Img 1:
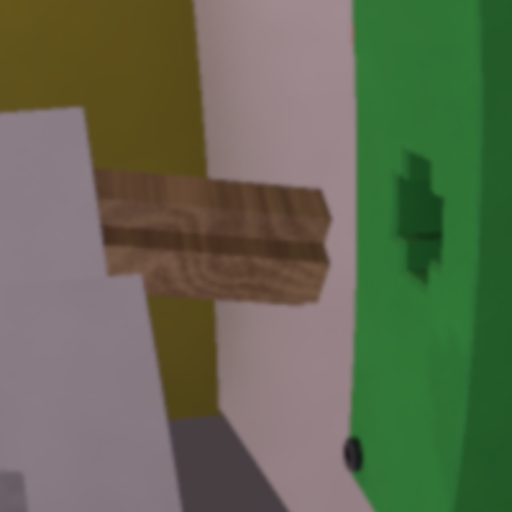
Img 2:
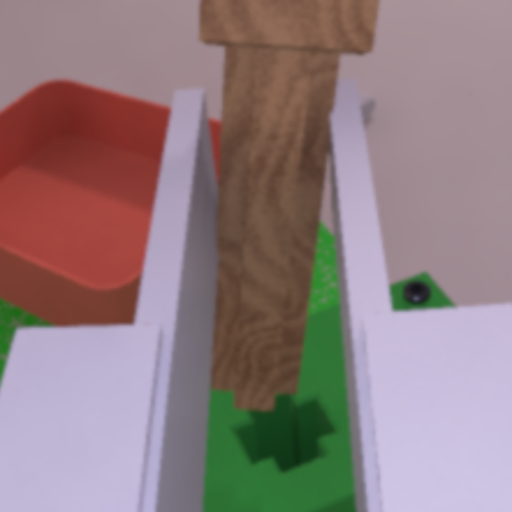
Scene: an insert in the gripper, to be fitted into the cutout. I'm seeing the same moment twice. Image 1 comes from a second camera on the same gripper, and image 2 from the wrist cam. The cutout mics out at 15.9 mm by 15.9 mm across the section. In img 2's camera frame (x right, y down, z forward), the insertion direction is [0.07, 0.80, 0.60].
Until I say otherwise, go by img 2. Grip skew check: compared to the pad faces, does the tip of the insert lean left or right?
left
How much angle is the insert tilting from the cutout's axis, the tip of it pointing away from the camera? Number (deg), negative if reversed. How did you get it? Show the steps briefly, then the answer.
If it were straight, the insert would be seen about 40° from end-on
It's seen about 44° from end-on
Its back end leans 44 - 40 = 4° away from the camera, so its tip points toward the camera
So: -4
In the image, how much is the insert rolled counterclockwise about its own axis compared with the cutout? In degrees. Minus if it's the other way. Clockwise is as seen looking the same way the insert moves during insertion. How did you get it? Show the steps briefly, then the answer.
Across its tip, its midline runs from [211, 375] to [296, 380]
Matched to the cutout, that would run from [214, 387] to [292, 368]
So it's rolled about 23° clockwise
So: -23
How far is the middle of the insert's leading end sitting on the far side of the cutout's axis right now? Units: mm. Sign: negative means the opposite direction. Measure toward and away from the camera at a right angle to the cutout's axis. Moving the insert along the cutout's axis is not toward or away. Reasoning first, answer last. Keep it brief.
Img 2: tip at [254, 378], cutout at [284, 428]
Img 1: tip at [313, 248], cutout at [415, 219]
Let g be the gap along the axis, d the offset away from img 2's camera, and s the offset to the right in img 2
s ≈ -4.1 mm
In img 2 it looks 8.8 mm out along the axis: 0.6 g + 0.8 d + 0.02 s = 8.8
In img 1 it looks 13.4 mm out along the axis: 0.93 g + 0.32 d - 0.2 s = 13.4
Solving: g = 13.1 mm, d = 1.3 mm
So: 1.3
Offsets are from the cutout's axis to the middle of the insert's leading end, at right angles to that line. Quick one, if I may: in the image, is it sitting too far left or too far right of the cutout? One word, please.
left
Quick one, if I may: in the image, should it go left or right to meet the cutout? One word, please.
right
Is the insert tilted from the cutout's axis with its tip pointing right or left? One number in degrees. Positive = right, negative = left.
-9
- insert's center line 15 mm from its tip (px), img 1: [198, 238]
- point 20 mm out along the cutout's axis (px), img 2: [276, 353]
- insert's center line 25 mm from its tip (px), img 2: [264, 259]
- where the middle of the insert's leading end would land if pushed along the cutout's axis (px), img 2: [260, 424]
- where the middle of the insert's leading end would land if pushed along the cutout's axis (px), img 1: [407, 240]
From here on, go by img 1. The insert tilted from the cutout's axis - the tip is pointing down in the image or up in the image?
down
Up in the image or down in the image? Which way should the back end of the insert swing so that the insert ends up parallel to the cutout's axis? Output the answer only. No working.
down
